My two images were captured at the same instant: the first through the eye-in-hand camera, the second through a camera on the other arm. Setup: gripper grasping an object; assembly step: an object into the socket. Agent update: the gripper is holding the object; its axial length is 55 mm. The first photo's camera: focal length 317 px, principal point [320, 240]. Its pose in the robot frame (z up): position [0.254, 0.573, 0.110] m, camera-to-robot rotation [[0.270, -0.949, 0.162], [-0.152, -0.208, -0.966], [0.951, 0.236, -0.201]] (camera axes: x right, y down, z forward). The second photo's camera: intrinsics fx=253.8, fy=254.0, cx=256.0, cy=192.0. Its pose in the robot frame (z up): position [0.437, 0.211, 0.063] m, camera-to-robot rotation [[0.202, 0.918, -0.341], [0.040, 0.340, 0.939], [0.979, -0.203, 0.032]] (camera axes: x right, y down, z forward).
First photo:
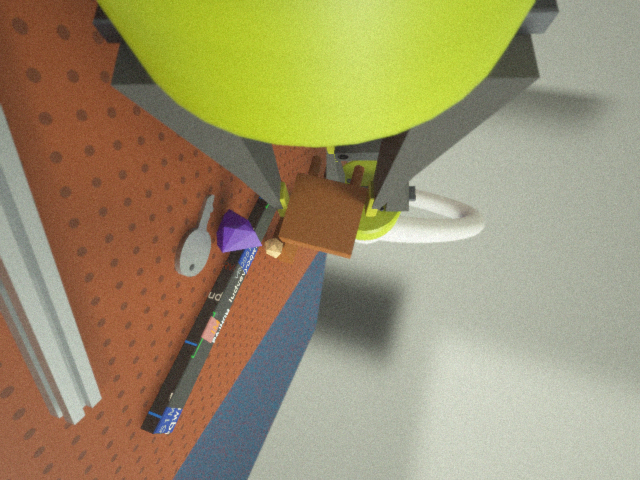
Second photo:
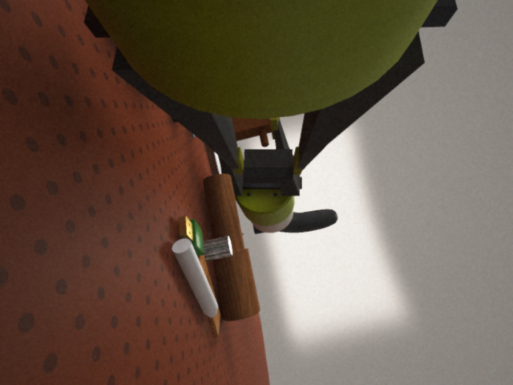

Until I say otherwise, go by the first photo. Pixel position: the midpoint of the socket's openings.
[364, 156]
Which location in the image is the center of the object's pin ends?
[338, 162]
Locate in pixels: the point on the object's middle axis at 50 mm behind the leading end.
[317, 240]
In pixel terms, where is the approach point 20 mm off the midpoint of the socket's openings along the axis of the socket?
[363, 186]
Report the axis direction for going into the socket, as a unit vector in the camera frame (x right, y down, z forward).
[0.05, -0.98, 0.20]
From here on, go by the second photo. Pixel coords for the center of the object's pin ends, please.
[249, 149]
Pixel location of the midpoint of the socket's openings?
[268, 152]
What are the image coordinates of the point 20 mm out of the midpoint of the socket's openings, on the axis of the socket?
[268, 130]
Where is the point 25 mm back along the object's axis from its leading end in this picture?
[244, 124]
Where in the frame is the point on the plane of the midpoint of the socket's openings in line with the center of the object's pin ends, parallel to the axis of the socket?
[249, 156]
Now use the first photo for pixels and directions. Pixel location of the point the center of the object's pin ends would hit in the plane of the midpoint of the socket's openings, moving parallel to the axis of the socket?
[339, 152]
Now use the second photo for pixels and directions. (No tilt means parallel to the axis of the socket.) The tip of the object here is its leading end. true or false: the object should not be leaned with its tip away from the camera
false
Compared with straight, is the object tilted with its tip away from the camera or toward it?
It's tilted with its tip toward the camera.
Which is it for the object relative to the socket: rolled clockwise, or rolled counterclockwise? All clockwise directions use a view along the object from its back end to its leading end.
clockwise
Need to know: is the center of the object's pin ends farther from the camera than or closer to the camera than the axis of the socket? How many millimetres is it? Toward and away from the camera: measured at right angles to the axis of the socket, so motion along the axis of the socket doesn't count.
farther, 7.1 mm
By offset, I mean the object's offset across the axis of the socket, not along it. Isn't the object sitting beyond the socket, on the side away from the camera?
Yes
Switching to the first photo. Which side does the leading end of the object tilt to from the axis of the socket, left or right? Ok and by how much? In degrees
right, 12°
